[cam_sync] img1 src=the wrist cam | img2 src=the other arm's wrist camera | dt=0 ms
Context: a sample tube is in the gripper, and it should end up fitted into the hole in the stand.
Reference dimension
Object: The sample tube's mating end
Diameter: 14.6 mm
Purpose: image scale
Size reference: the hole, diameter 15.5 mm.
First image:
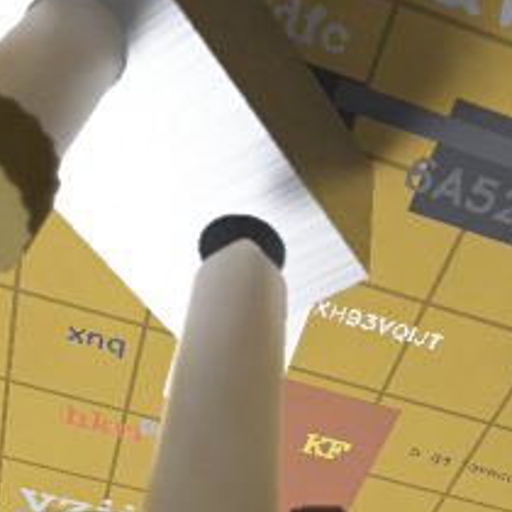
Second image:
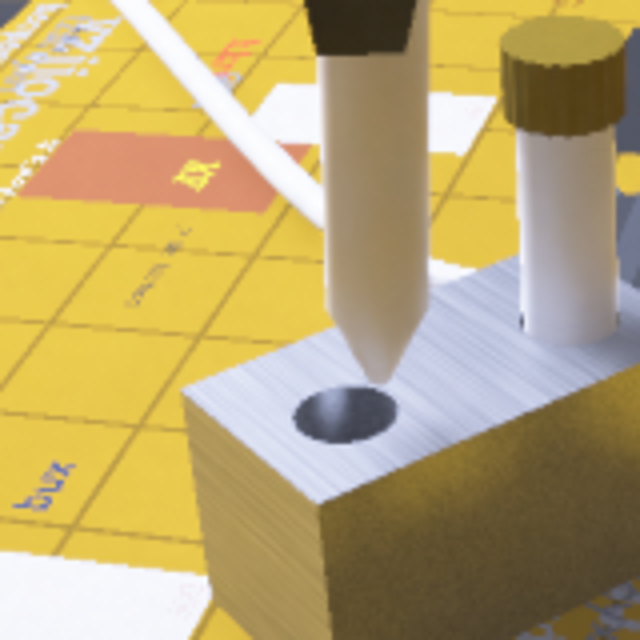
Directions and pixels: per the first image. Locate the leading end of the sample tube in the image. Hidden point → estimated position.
(245, 248)
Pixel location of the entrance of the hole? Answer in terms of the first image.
(241, 252)
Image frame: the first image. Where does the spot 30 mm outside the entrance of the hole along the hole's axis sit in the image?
(212, 364)
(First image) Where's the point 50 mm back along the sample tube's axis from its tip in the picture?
(217, 465)
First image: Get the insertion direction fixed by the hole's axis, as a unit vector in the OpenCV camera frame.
[0.03, -0.65, 0.76]
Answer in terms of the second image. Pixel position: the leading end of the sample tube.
(379, 377)
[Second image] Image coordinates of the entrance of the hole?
(345, 414)
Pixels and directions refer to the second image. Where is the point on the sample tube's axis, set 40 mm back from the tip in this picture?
(375, 136)
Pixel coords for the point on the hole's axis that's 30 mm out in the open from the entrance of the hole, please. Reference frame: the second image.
(328, 233)
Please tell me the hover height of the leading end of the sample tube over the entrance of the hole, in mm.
7.0 mm
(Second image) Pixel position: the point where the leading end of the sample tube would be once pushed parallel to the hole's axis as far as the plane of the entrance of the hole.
(382, 418)
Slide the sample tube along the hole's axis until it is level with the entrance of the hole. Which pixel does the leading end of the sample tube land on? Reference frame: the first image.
(251, 225)
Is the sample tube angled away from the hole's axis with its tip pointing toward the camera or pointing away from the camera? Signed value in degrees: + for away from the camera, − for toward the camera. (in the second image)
5
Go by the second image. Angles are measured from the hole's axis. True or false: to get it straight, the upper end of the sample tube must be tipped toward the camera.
False
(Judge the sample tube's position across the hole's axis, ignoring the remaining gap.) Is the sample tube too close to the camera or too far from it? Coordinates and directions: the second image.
Too close
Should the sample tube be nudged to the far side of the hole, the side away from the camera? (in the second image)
Yes
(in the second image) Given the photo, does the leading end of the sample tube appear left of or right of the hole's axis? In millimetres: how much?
right, 5.3 mm
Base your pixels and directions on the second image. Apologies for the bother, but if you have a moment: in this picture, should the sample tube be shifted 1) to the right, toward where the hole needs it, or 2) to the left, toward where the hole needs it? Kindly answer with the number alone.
2
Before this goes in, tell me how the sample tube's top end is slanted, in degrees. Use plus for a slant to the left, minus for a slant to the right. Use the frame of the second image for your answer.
-3°
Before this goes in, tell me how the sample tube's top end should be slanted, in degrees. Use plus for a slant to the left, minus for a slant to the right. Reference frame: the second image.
+3°
